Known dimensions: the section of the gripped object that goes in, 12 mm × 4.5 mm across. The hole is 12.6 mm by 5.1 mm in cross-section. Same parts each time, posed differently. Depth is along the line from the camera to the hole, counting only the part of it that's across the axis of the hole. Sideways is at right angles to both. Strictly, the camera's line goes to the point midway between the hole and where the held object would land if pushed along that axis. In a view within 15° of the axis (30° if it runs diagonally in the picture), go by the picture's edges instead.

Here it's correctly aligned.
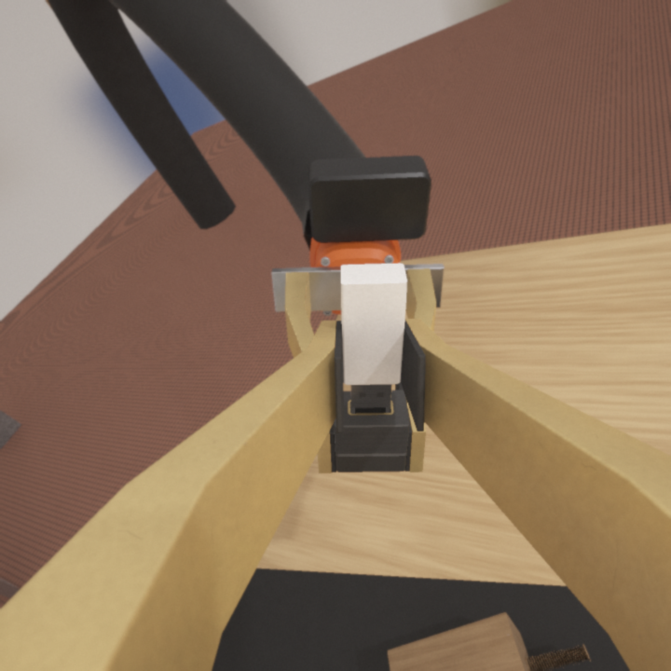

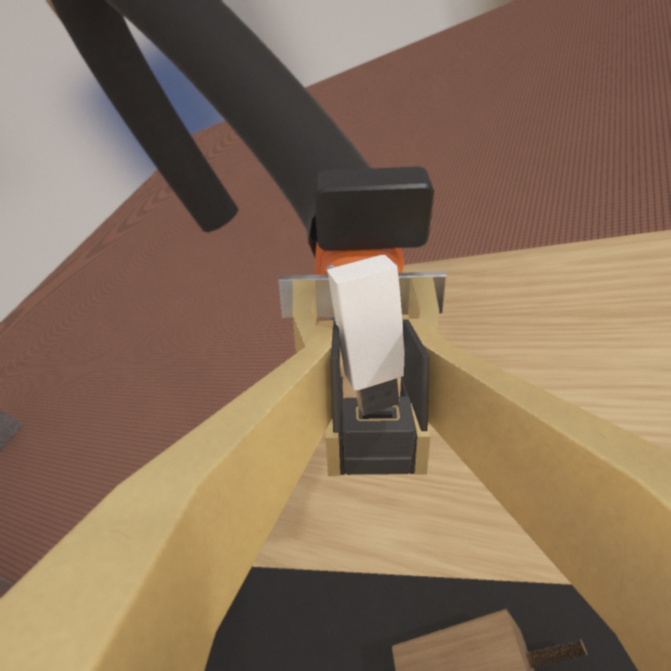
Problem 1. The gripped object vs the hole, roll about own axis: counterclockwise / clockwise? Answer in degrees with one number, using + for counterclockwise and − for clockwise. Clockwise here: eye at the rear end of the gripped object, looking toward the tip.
17
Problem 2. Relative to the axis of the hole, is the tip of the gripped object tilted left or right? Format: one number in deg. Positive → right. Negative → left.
7
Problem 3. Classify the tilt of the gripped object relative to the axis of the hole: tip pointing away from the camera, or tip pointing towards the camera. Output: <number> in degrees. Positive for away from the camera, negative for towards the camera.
-5
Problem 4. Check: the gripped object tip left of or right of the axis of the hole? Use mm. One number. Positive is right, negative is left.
0.4
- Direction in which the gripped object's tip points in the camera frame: [0.15, 0.83, 0.53]

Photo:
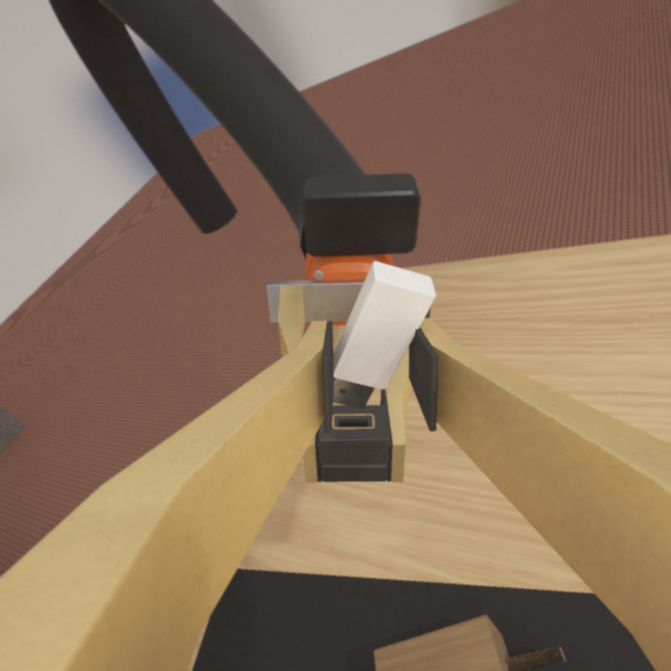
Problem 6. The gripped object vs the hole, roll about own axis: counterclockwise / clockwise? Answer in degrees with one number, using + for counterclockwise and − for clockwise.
0
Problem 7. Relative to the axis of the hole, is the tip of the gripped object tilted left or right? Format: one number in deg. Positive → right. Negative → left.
-20
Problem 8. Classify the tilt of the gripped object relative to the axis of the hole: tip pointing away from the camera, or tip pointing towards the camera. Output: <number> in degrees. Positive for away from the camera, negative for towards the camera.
0
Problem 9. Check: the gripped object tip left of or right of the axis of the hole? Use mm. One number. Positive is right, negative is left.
-2.5
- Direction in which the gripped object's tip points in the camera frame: [-0.30, 0.74, 0.60]

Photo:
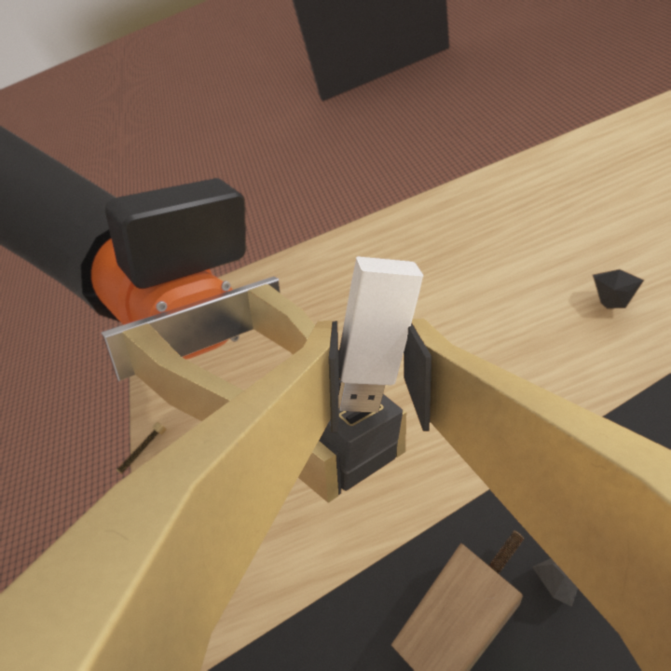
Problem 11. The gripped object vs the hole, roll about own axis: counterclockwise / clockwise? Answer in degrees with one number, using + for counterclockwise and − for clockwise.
-32
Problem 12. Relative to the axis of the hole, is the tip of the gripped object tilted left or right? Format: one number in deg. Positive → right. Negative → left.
-6
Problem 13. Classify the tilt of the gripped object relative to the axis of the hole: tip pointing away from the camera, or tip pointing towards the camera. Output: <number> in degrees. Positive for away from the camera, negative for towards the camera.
-6
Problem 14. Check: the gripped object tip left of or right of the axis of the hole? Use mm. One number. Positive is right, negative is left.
-1.1
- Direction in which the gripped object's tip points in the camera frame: [-0.14, 0.86, 0.50]

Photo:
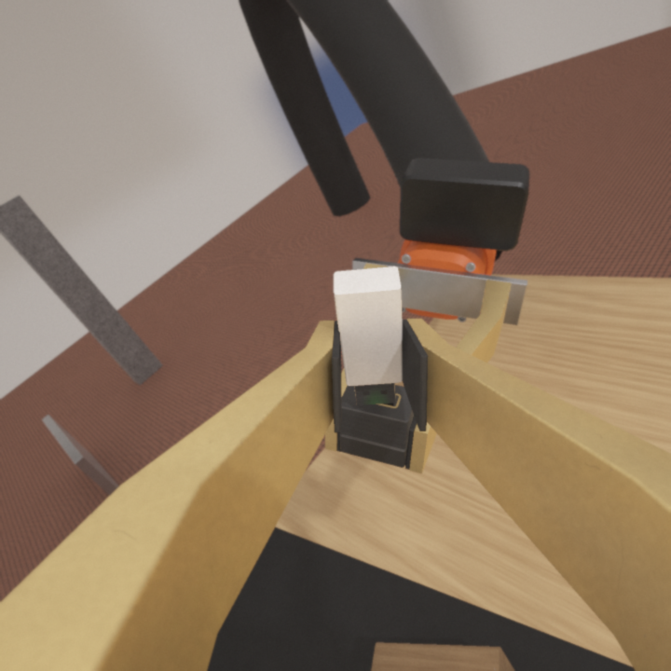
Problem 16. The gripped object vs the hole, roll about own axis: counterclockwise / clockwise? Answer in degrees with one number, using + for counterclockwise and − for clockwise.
19
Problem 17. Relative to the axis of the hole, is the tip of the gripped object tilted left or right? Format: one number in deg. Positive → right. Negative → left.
3
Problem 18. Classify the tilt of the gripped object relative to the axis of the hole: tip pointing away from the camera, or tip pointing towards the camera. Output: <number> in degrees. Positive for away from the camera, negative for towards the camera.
6
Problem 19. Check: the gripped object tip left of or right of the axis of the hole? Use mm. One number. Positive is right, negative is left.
-0.8
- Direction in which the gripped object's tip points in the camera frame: [0.11, 0.72, 0.68]

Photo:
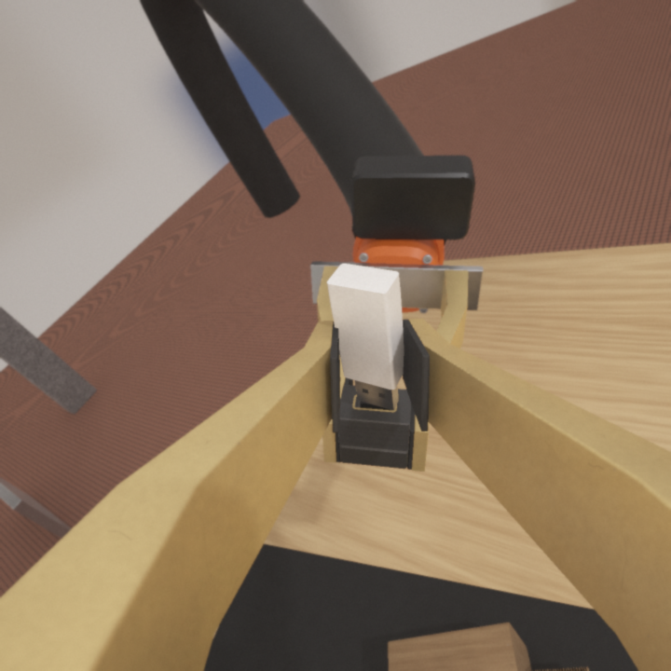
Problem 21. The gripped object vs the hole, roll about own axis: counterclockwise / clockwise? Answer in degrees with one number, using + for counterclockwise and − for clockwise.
-18
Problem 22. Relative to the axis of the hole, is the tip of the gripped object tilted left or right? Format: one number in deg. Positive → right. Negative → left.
5
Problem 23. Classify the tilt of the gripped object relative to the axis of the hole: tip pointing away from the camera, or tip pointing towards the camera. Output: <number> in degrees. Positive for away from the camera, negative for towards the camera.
2
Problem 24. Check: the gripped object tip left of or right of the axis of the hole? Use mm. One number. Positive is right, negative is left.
0.9
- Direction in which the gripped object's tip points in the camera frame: [0.15, 0.75, 0.65]

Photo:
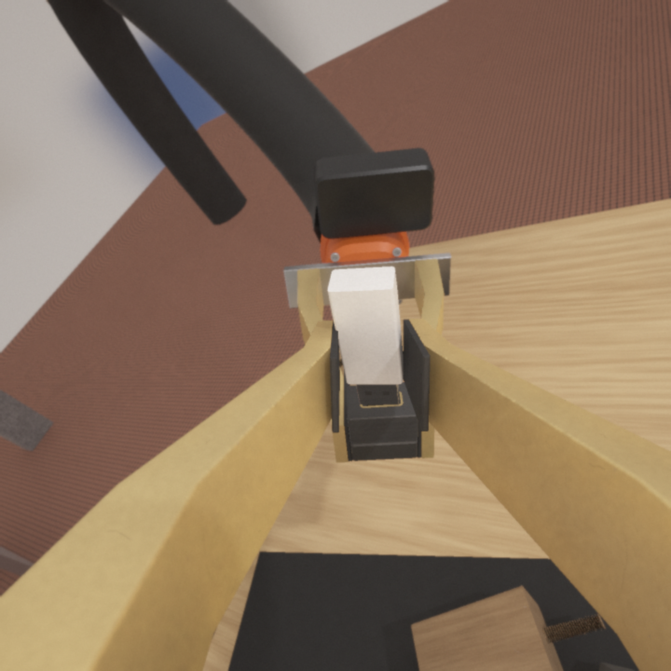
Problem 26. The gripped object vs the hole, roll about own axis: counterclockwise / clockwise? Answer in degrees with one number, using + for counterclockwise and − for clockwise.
-8
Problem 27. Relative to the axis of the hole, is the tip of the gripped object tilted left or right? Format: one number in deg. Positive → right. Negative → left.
4
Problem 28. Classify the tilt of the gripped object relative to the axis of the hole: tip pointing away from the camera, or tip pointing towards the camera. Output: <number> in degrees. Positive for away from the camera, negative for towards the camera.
2
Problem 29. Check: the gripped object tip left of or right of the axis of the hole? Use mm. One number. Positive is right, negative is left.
-0.4
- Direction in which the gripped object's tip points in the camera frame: [0.17, 0.73, 0.66]

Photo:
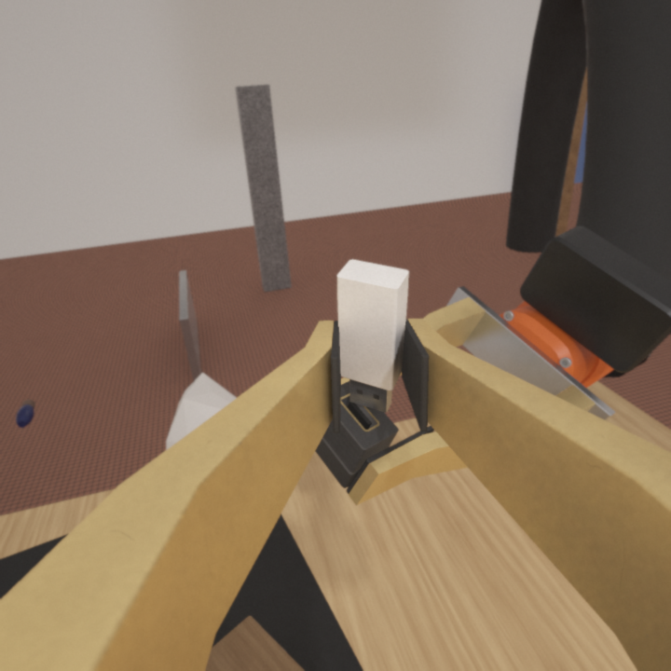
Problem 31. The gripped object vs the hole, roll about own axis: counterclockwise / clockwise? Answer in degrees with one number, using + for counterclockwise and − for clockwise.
27
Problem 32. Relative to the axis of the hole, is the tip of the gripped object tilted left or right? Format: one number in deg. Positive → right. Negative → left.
17
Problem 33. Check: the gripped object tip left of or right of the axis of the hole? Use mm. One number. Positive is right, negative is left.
1.9
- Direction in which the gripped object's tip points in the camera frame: [0.04, 0.78, 0.62]
